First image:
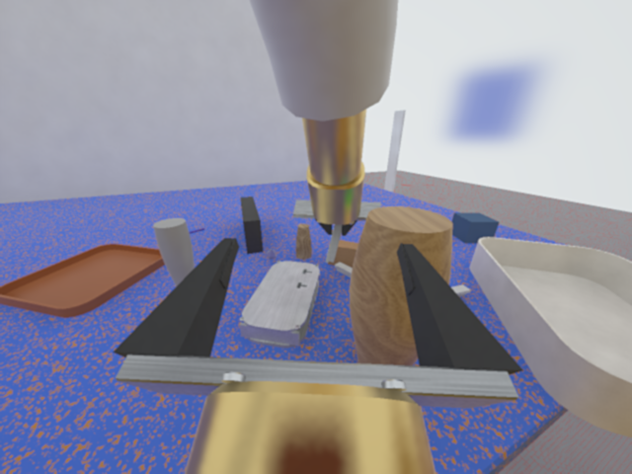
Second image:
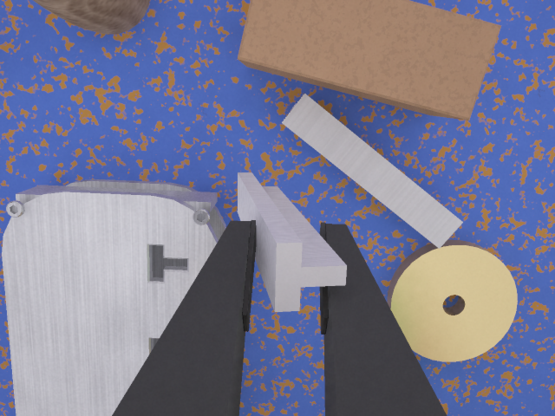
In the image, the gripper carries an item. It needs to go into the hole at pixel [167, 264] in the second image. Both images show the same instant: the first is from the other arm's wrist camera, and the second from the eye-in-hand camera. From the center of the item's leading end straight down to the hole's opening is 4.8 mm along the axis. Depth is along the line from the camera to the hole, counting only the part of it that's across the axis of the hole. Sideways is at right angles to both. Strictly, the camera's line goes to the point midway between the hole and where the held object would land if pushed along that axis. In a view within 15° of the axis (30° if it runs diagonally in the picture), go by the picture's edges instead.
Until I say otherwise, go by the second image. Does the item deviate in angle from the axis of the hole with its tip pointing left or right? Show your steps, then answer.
Tip at (257, 192)
50 mm back along its center line: (293, 249)
If it were straight, that would be at (242, 246)
The difference has a component of 46.3 px right
At about 5.63 px/mm, that's 46.3 / 5.63 = 8.2 mm
Its rear end leans asin(8.2 / 50) = 9° that way, so its tip points left
Answer: Left
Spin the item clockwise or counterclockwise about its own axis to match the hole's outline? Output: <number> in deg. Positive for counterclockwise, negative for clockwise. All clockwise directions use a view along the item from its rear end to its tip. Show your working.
Across its tip, its midline runs from (237, 192) to (277, 191)
Matched to the hole, that would run from (237, 191) to (277, 192)
So it's rolled about 1° counterclockwise
Answer: -1
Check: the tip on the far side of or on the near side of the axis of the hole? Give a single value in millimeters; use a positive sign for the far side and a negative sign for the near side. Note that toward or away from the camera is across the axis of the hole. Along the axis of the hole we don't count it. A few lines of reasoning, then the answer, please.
The second image: tip at (257, 192), hole at (167, 264)
The first image: tip at (329, 260), hole at (307, 271)
Let g be the gap along the axis, d the offset away from the second image's camera, and s the offset to the right in the second image
s ≈ 12.5 mm
In the second image it looks -29.5 mm out along the axis: 0.4 g + 0.91 d - 0.1 s = -29.5
In the first image it looks 13.9 mm out along the axis: 0.84 g - 0.43 d - 0.34 s = 13.9
Solving: g = 4.7 mm, d = -33.1 mm
Answer: -33.1
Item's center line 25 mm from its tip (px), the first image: (333, 245)
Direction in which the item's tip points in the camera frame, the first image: [-0.18, 0.88, 0.43]
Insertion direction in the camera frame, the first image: [0.00, 0.92, 0.40]
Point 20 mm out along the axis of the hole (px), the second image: (149, 290)
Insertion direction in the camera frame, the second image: [0.01, -0.22, 0.97]
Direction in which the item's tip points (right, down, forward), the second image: [-0.17, -0.23, 0.96]
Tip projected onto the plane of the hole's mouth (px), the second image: (258, 188)
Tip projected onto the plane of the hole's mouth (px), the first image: (329, 263)
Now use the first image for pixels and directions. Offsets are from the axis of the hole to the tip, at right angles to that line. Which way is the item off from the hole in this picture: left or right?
right
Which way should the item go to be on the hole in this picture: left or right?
left
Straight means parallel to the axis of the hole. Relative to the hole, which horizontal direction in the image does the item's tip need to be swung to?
Right
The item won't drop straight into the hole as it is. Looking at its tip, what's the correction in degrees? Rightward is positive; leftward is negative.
+10°
